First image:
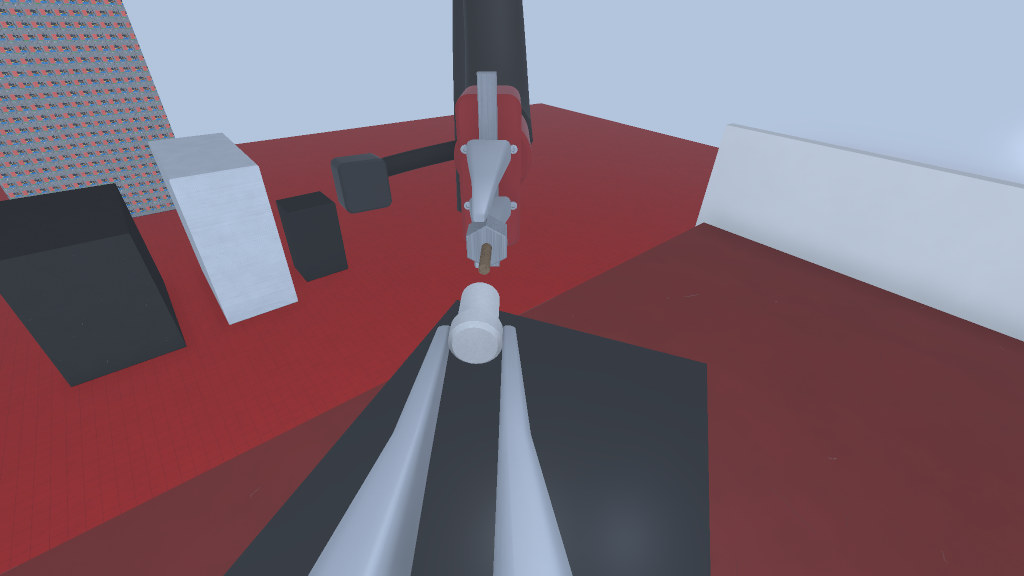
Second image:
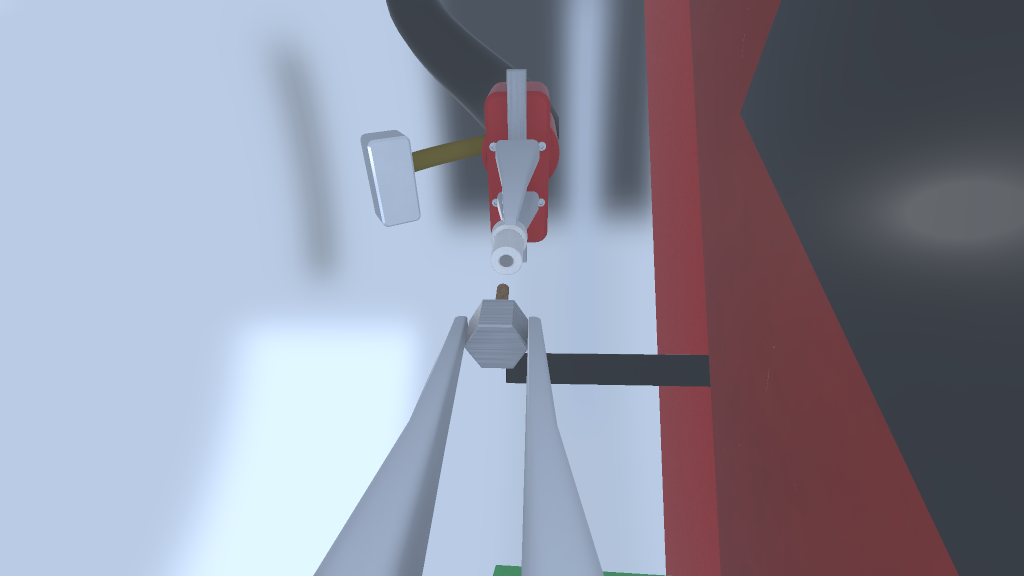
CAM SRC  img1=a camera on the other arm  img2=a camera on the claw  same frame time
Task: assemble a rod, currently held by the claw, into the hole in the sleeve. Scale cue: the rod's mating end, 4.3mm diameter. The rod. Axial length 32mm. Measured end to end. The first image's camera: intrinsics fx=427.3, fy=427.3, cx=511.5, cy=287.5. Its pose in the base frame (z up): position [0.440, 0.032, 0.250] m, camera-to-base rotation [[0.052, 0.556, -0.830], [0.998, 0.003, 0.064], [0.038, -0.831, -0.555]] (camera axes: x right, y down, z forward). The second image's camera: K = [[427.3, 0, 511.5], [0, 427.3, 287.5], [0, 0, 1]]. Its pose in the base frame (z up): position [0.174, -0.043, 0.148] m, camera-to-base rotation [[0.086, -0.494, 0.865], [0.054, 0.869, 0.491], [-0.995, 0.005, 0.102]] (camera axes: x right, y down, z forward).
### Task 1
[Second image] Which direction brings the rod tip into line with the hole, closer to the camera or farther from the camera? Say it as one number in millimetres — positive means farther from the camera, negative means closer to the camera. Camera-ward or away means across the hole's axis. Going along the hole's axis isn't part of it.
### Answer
0
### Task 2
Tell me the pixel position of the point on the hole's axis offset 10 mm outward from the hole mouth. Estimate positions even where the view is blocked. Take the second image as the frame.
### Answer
(504, 274)
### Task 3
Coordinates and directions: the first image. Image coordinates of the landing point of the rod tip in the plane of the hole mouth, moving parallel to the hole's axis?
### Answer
(480, 298)
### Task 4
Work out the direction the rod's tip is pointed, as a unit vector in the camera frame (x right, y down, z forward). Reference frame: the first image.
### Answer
[0.00, 0.52, -0.85]
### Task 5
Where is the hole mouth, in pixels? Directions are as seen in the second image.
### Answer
(506, 261)
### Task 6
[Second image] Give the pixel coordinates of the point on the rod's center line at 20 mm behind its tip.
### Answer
(499, 323)
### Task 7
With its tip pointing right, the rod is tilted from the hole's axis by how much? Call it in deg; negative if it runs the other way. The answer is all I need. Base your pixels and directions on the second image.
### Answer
0
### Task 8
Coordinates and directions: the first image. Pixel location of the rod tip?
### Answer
(484, 269)
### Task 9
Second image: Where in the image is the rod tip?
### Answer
(503, 288)
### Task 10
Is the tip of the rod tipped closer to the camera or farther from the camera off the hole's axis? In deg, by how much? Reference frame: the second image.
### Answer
0 deg
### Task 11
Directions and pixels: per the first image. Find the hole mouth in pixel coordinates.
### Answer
(480, 298)
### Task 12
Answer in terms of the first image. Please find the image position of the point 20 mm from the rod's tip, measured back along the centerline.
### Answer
(486, 246)
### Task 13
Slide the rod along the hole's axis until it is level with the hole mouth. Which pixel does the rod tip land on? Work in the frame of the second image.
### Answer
(506, 261)
